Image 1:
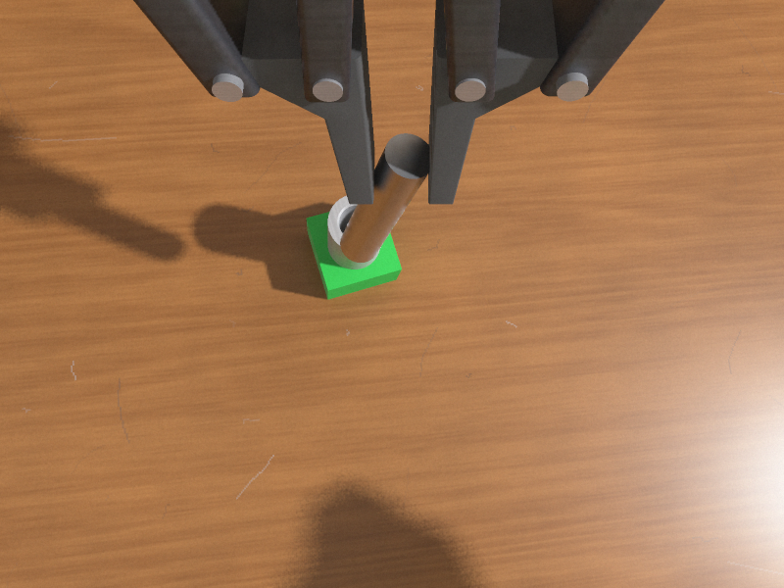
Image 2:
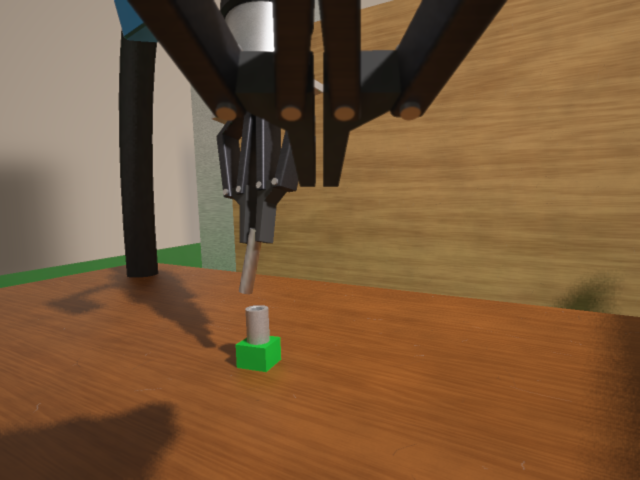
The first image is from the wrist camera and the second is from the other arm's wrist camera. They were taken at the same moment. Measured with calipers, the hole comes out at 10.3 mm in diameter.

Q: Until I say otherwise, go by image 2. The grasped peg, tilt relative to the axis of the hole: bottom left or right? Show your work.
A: Bottom at (245, 292)
30 mm back along its center line: (253, 250)
If it were straight, that would be at (243, 250)
The difference has a component of 9.7 px right
At about 1.45 px/mm, that's 9.7 / 1.45 = 6.7 mm
Its tail end leans asin(6.7 / 30) = 13° that way, so its bottom points left
Final answer: Left
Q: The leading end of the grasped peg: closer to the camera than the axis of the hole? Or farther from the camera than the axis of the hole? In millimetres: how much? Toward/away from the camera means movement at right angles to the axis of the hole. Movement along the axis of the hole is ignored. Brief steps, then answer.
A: Image 2: bottom at (245, 292), hole at (256, 308)
Image 1: bottom at (359, 244), hole at (357, 222)
Let g be the gap along the axis, d the offset away from image 2's camera, and s the offset to the right in image 2
s ≈ -7.4 mm
In image 2 it looks 11.8 mm out along the axis: 0.96 g + 0.27 d = 11.8
In image 1 it looks 1.3 mm across the axis (right is positive): -0.84 d + 0.55 s = 1.3
Solving: g = 14.1 mm, d = -6.4 mm
Final answer: Closer, 6.4 mm
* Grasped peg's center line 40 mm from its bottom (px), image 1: (401, 169)
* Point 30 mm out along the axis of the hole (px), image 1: (363, 187)
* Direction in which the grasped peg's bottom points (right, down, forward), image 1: [-0.26, 0.31, 0.92]
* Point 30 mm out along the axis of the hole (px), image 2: (254, 267)
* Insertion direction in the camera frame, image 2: [0.03, 0.99, 0.13]
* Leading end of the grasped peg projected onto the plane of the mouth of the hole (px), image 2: (246, 311)
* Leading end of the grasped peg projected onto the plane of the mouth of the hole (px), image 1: (356, 257)
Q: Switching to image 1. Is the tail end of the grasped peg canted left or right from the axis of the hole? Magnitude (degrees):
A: Right, 9°
